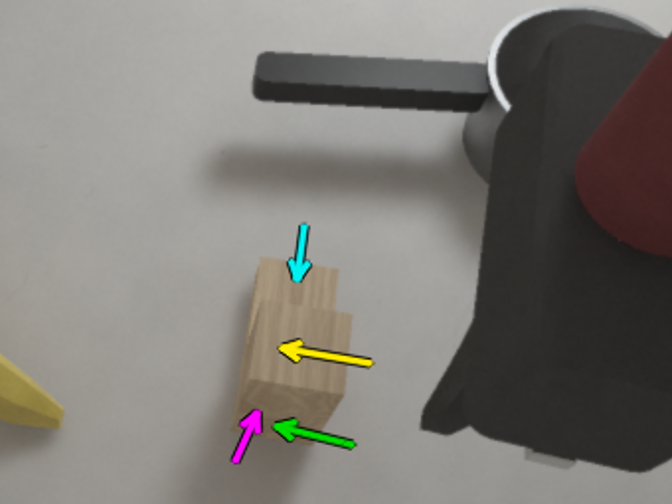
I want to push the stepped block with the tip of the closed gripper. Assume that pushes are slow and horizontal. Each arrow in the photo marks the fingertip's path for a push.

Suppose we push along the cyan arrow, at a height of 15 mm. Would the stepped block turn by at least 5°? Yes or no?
No

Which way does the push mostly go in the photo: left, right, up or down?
down

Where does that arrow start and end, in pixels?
From [304, 226] to [297, 278]
